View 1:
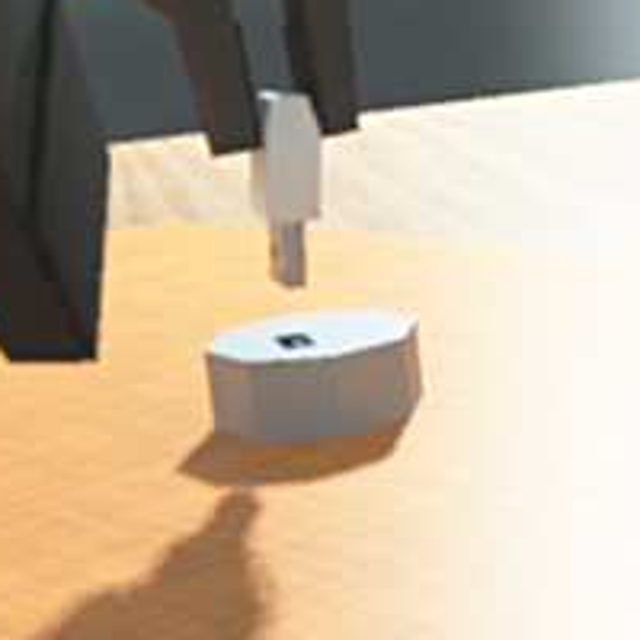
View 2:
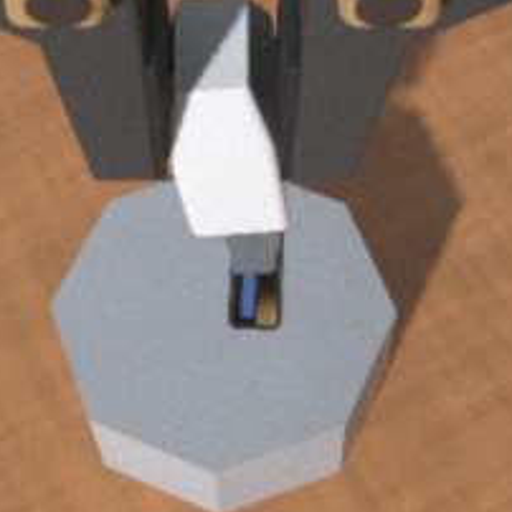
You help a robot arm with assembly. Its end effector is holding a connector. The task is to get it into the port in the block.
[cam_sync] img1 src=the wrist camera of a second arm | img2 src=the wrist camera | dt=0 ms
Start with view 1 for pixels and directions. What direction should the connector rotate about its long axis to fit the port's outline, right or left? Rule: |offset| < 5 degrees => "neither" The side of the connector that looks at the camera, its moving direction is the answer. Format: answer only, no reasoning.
neither

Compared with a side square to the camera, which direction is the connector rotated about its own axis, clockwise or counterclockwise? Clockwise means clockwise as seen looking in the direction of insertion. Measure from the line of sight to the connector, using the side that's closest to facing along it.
counterclockwise
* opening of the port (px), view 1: [294, 341]
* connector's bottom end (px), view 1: [288, 283]
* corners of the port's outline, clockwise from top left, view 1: [275, 336], [301, 332], [314, 345], [286, 349]
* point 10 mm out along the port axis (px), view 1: [287, 287]
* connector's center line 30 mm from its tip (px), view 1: [283, 112]
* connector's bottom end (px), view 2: [254, 226]
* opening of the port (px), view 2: [256, 277]
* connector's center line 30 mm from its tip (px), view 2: [215, 61]
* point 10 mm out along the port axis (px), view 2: [254, 235]
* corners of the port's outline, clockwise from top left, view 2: [237, 230], [278, 231], [276, 325], [232, 324]
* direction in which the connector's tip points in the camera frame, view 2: [0.14, 0.44, 0.89]
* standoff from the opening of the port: 10.7 mm
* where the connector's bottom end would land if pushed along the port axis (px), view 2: [256, 271]
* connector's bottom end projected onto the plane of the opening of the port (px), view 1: [295, 341]
